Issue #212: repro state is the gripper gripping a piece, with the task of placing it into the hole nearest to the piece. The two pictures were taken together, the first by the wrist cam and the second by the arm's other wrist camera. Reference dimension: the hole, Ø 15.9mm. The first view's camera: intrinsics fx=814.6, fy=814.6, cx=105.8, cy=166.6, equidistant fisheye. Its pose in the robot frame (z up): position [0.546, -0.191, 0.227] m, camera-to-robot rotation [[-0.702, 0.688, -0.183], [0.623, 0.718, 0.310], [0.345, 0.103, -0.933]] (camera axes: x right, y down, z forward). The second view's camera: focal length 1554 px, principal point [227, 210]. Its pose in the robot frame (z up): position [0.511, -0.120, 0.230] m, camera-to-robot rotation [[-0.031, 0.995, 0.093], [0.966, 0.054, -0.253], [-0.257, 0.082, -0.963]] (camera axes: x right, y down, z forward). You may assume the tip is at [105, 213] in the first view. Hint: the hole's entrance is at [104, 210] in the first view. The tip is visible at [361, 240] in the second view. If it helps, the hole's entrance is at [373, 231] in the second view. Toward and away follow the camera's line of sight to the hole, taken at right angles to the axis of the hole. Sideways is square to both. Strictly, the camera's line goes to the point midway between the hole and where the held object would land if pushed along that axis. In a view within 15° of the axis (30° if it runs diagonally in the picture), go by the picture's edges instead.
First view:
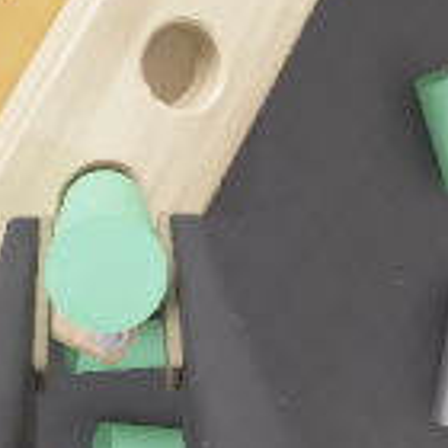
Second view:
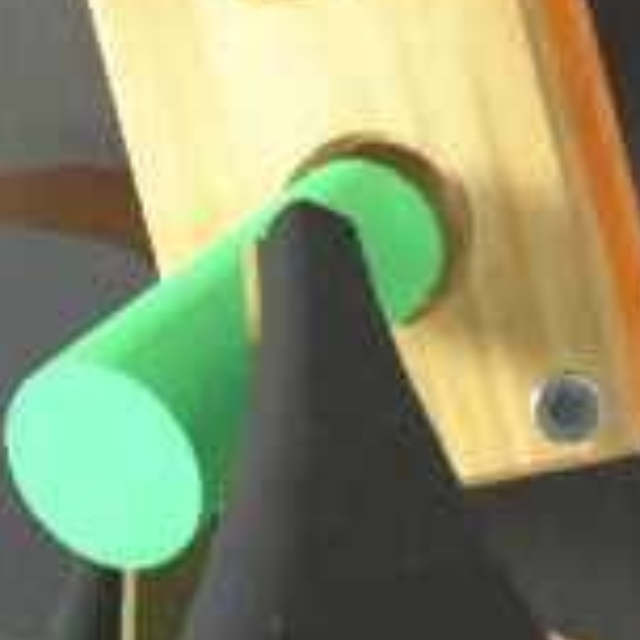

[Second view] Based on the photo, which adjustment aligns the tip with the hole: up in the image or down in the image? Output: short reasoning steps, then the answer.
Tip at [361, 240], hole at [373, 231]
Gap along the axis ≈ 2.6 mm
Pushed straight in, it lands at [367, 237]
Its miss has a component of 6.7 px down in the image
Scale that way ≈ 11.19 px/mm
Offset = 6.7 / 11.19 = 0.6 mm
Answer: up

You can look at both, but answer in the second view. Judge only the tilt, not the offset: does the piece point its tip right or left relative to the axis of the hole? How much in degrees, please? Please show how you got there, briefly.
Tip at [361, 240]
30 mm back along its center line: [197, 383]
If it were straight, that would be at [286, 284]
The difference has a component of 95.0 px left
At about 13.83 px/mm, that's 95.0 / 13.83 = 6.9 mm
Its back end leans asin(6.9 / 30) = 13° that way, so its tip points right
Answer: 13° right

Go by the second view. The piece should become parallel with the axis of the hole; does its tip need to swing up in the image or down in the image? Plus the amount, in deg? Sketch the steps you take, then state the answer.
Tip at [361, 240]
30 mm back along its center line: [197, 383]
If it were straight, that would be at [286, 284]
The difference has a component of 106.5 px down in the image
At about 14.12 px/mm, that's 106.5 / 14.12 = 7.5 mm
Its back end leans asin(7.5 / 30) = 14° that way, so its tip points up in the image
Answer: 14° down
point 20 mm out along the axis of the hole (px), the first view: [148, 230]
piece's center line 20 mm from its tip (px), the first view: [105, 236]
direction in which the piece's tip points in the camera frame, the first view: [-0.01, -0.12, 0.99]
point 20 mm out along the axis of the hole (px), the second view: [329, 255]
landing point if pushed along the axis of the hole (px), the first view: [99, 210]
